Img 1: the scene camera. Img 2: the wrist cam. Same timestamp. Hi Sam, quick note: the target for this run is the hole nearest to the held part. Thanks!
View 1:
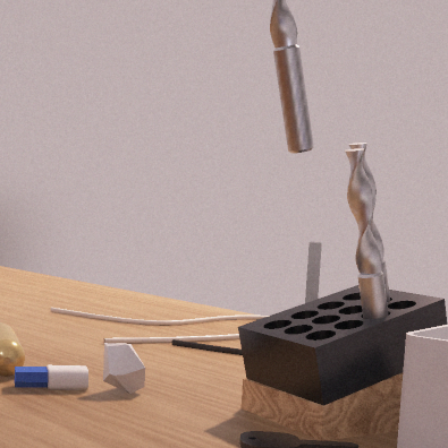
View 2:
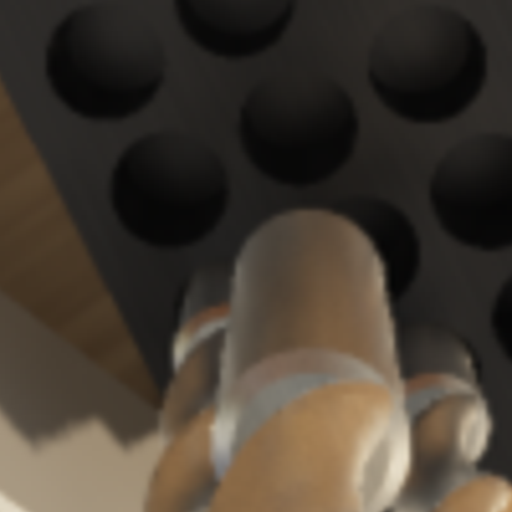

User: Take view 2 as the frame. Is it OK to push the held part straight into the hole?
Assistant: Yes. It's lined up and straight, so slide it straight in.
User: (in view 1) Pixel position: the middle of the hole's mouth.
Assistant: [326, 319]
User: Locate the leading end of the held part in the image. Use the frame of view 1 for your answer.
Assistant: [301, 151]
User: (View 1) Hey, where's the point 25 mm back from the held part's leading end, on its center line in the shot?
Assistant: [293, 100]
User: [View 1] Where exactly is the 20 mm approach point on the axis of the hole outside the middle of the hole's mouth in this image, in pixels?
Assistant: [320, 282]
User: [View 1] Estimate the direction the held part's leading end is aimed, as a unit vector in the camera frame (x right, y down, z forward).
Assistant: [0.17, 0.95, 0.26]
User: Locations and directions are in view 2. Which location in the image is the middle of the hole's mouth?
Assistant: [298, 127]
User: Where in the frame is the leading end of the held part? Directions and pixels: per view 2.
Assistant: [308, 279]
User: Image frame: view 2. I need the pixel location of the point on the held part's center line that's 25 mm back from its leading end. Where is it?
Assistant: [309, 351]
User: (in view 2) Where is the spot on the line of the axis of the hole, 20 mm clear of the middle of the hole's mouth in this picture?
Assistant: [299, 153]
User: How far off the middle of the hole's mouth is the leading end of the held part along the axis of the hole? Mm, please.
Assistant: 87.2 mm
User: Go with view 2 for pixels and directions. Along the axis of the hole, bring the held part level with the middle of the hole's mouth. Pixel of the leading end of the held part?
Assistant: [302, 127]
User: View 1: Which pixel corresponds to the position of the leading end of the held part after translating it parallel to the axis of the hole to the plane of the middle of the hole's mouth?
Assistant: [325, 319]
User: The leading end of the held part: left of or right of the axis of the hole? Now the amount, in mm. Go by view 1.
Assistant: left, 0.1 mm
